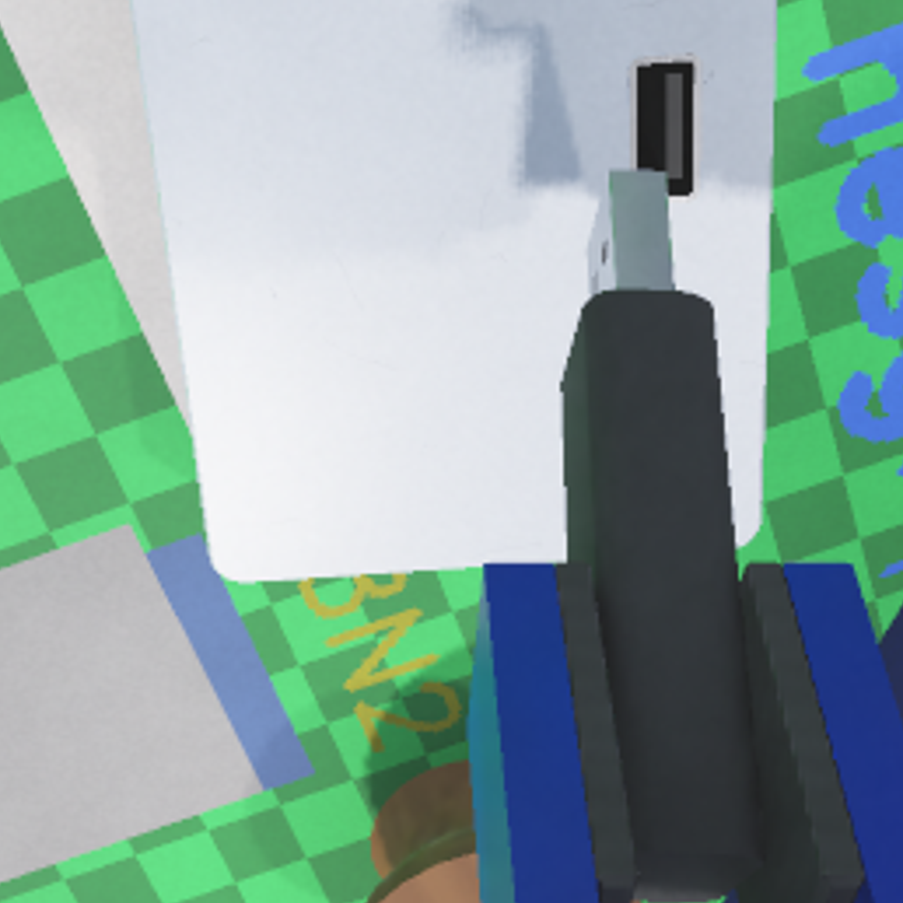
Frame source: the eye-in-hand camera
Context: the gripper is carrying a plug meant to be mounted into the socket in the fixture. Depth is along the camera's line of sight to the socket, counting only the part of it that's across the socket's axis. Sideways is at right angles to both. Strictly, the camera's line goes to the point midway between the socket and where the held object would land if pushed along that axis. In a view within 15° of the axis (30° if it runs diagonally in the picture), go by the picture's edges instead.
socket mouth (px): (665, 131)
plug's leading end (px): (624, 209)
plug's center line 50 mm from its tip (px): (666, 867)
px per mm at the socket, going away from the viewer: 10.8
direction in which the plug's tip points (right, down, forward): [0.04, -0.85, 0.52]
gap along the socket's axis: 10 mm
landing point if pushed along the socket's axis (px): (606, 164)
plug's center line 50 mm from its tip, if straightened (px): (778, 596)
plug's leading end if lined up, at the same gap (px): (687, 175)
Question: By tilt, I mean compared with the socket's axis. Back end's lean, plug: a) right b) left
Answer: b
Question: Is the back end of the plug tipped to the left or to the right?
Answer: left
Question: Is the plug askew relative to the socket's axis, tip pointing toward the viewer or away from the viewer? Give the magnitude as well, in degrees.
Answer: toward, 30°
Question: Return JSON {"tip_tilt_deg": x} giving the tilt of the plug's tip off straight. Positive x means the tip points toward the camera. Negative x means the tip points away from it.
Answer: {"tip_tilt_deg": 30}
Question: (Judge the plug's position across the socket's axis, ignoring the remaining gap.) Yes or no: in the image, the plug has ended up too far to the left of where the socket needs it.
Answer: Yes
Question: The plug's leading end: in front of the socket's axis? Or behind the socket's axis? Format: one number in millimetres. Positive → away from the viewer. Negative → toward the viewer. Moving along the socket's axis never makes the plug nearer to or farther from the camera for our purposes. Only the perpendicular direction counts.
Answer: 1
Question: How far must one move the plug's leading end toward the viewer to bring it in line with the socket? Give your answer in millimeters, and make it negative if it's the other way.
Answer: 1
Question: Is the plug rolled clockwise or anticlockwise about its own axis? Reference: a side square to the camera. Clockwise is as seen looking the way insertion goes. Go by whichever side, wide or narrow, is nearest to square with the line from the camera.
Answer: clockwise
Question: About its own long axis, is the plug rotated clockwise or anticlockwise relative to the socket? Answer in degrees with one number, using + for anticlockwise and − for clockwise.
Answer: -6
